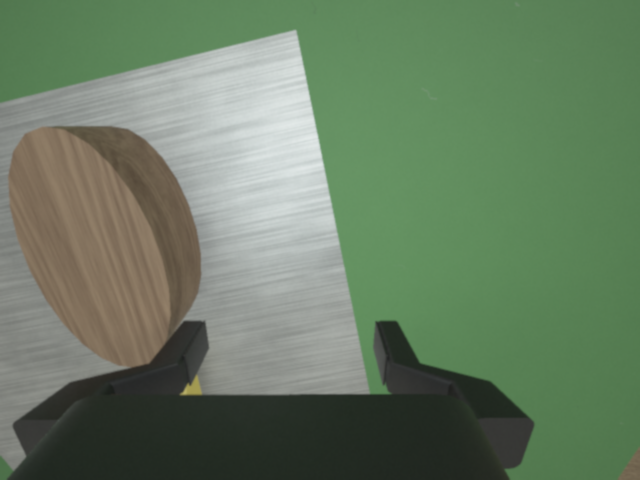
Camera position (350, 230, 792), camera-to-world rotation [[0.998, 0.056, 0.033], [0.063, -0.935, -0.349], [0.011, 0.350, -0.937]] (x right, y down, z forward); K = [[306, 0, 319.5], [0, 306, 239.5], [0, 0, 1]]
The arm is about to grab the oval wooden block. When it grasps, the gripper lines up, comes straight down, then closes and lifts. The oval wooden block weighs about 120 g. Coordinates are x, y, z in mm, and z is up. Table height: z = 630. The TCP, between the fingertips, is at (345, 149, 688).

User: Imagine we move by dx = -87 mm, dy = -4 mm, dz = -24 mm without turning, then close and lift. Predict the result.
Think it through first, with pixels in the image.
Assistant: Open fingertips: (40, 300) and (184, 301)
Their height above the table: 34 mm
Way in: clear.
The fingers overlap it by 6 mm from their tips.
Width at the pads: 56 mm
Once gripped, the pads press on it about 10° from head-on.
Weight: about 120 g
Center of mass: (123, 247), 21 mm horizontally from the middle of where it's gripped
The pads can hold that.
Answer: It's held firmly, and lifts cleanly.

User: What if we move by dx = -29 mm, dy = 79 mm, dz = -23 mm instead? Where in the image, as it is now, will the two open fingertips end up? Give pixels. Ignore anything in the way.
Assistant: (138, 124) and (314, 125)

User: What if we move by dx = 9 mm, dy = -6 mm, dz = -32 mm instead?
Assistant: (247, 305) and (379, 305)

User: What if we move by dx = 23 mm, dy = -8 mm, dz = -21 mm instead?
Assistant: (272, 322) and (412, 322)

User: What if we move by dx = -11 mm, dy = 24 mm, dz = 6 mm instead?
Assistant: (165, 288) and (354, 288)
